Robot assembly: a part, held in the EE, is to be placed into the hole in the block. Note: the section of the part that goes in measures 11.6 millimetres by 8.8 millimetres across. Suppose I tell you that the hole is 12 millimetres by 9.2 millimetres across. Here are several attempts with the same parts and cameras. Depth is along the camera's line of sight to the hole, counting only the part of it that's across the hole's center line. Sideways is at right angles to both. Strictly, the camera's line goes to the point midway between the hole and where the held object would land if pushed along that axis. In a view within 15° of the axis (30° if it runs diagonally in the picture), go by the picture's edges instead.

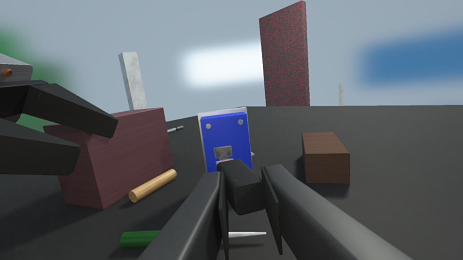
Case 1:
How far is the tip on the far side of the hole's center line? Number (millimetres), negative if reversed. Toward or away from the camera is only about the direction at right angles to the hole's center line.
2.3
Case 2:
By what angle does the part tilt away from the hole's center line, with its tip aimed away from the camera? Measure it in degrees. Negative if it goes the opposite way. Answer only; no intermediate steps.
2
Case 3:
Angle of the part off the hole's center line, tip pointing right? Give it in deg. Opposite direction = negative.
-10
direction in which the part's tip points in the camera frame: [-0.25, -0.14, 0.96]

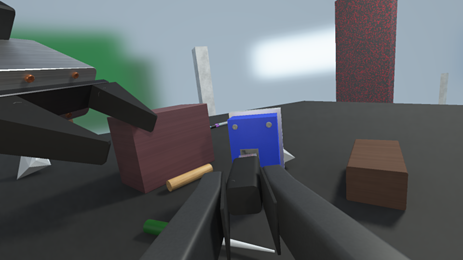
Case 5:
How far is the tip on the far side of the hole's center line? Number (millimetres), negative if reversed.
-2.0
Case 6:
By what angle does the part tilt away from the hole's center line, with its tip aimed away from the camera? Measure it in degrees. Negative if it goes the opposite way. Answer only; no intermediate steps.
2
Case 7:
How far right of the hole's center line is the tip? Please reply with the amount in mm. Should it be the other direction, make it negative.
0.4
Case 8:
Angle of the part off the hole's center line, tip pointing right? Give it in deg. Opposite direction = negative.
-6
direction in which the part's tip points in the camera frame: [0.12, -0.23, 0.97]

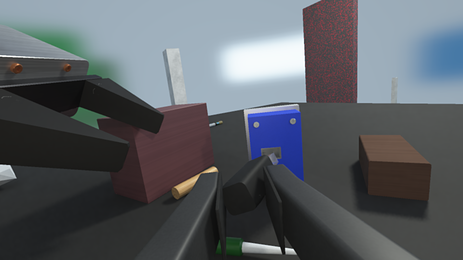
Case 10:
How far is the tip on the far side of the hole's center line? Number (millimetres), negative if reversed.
1.1
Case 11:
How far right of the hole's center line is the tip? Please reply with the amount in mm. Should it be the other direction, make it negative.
-2.8
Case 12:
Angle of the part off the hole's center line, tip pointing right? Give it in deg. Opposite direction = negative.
20
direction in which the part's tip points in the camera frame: [0.43, -0.21, 0.88]

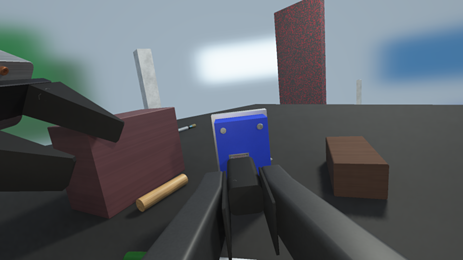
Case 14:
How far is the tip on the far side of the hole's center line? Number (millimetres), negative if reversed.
0.0
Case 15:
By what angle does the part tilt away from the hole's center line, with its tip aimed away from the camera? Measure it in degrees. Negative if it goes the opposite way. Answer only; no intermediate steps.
0
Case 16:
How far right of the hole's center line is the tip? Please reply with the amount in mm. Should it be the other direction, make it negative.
0.0
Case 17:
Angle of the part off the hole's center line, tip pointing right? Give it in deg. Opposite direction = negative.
0
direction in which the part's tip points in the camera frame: [-0.02, -0.21, 0.98]

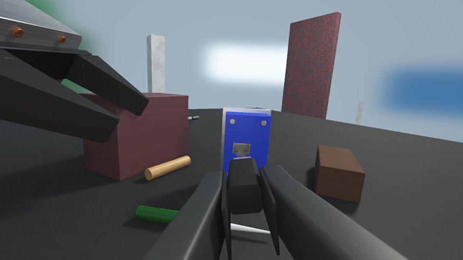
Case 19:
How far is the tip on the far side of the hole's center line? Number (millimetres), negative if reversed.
1.5
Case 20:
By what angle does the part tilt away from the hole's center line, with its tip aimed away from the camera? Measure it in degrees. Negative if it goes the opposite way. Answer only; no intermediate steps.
2
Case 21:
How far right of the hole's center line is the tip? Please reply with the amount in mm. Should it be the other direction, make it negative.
-0.4
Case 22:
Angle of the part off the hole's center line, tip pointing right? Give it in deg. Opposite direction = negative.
1
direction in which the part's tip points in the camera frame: [0.03, -0.18, 0.98]

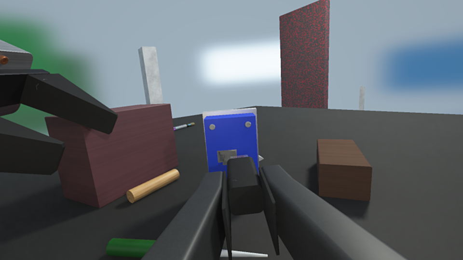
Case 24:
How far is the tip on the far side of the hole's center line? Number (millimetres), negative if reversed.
1.4
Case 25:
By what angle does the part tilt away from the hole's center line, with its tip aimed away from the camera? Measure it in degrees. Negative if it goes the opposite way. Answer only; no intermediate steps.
0
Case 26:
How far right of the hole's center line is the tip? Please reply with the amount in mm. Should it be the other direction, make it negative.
8.4
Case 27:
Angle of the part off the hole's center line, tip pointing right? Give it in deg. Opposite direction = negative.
-1
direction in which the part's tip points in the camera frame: [-0.02, -0.21, 0.98]

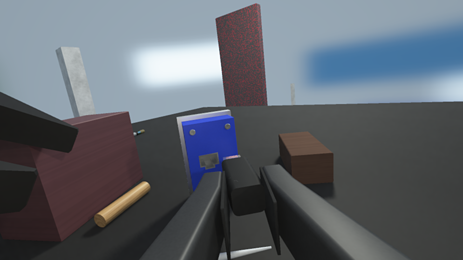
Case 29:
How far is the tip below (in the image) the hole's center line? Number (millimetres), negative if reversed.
-1.2
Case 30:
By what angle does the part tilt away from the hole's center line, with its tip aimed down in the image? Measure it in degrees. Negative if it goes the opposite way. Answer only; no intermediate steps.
-1
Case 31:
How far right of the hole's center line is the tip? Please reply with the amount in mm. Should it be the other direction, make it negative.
14.0
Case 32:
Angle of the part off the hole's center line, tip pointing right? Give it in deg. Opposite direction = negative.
8
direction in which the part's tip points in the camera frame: [-0.14, -0.20, 0.97]

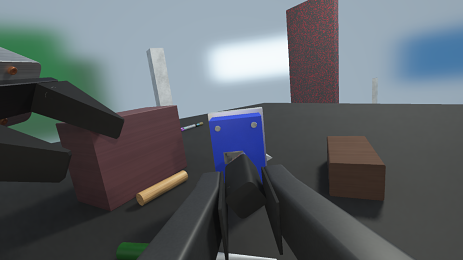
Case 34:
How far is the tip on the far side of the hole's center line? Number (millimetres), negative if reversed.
0.6
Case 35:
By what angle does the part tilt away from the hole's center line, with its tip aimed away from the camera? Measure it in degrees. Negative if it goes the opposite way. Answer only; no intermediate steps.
0
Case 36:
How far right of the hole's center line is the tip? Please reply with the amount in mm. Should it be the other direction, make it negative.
3.9
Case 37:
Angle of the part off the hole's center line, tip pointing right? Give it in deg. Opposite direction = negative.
-3
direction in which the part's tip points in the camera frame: [-0.02, -0.21, 0.98]
